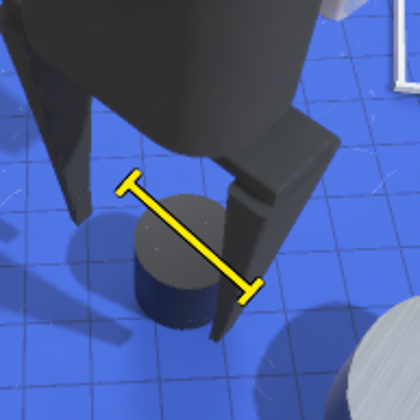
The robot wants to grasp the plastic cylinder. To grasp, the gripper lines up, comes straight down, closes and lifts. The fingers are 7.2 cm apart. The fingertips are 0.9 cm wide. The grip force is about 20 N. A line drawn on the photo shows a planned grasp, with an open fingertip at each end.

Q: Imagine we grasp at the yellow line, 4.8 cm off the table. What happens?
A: The fingers miss it, and close on air.
